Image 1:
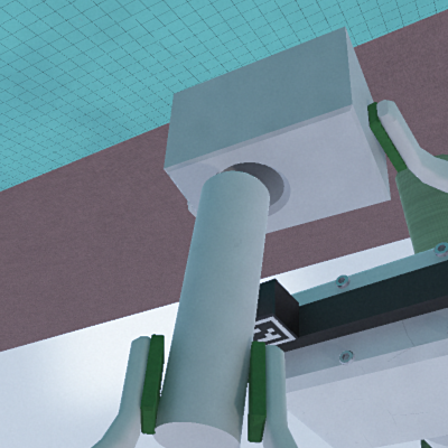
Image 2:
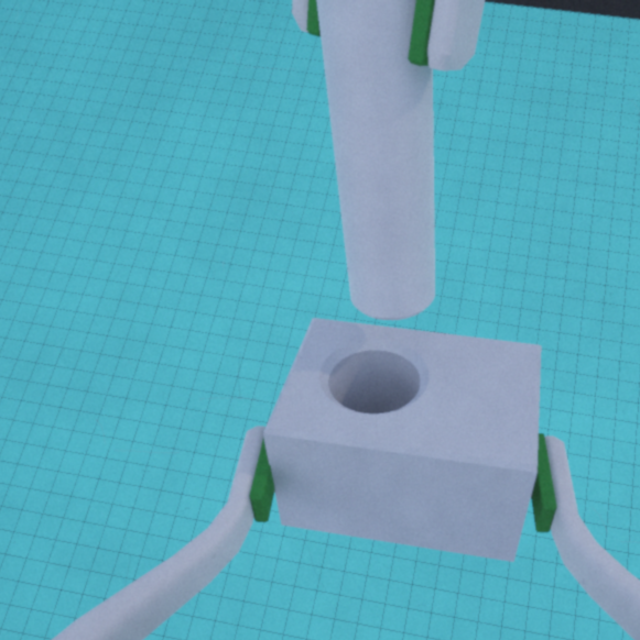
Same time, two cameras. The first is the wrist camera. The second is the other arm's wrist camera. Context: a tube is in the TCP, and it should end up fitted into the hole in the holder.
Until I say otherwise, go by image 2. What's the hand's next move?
Swing the tube's rear end 3 deg to the right and 3 deg toward the viewer, pivoting on its leading end. Shift the tube 3 mm to the left and 10 mm toward the viewer. Then guide it straight in.
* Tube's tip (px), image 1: (235, 193)
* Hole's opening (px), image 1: (249, 192)
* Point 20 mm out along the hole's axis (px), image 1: (246, 258)
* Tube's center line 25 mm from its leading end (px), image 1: (221, 285)
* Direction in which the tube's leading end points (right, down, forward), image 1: [0.16, -0.82, 0.55]
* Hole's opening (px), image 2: (374, 374)
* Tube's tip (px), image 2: (393, 298)
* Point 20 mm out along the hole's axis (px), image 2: (372, 281)
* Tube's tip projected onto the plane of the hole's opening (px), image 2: (392, 339)
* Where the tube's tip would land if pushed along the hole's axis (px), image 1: (237, 162)
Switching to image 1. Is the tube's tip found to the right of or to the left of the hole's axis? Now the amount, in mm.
3 mm left
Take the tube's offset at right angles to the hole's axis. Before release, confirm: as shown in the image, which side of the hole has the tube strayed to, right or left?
Left
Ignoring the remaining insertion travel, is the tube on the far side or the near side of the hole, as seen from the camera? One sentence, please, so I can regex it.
It is on the near side.
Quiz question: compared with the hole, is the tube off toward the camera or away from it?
Toward it
